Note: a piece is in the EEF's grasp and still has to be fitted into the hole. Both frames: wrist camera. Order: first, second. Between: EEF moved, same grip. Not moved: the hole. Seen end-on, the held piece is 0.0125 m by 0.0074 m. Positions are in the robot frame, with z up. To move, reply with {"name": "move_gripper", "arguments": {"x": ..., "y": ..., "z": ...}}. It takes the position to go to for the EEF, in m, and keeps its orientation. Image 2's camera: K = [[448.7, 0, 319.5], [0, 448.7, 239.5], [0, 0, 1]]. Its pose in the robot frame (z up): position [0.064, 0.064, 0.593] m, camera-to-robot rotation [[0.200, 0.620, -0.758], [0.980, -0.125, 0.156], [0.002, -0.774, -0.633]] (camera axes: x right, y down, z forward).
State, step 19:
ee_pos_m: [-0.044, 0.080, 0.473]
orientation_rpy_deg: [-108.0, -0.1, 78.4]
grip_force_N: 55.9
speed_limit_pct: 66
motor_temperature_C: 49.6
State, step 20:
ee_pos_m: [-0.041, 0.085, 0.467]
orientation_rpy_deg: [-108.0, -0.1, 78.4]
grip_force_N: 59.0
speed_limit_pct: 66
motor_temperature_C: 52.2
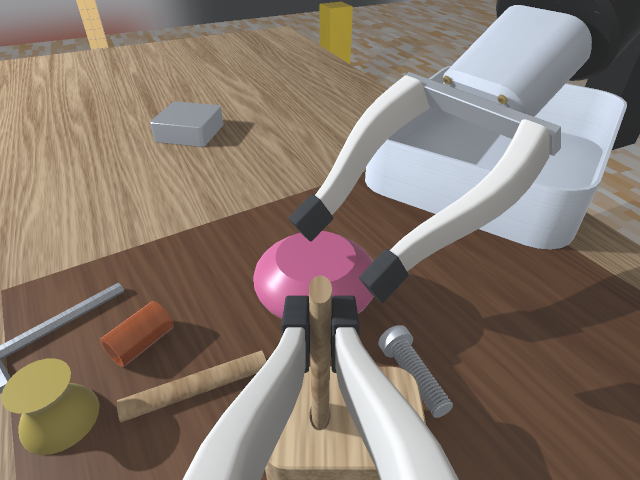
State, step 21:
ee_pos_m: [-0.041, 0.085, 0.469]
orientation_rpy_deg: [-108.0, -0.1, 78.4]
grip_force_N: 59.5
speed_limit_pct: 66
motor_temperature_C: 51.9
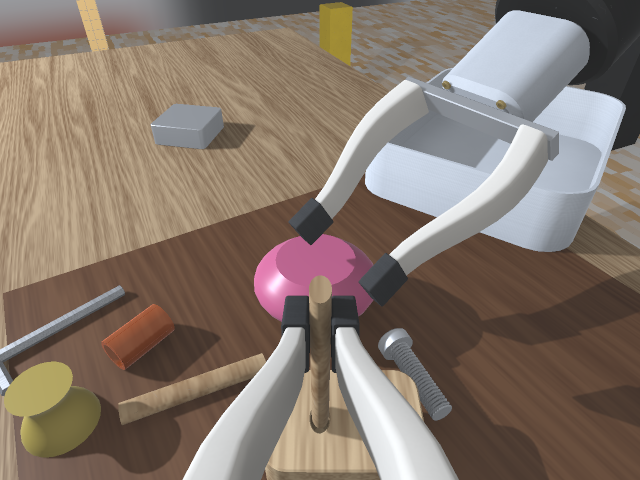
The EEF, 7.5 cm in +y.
{"name": "move_gripper", "arguments": {"x": -0.041, "y": 0.160, "z": 0.469}}
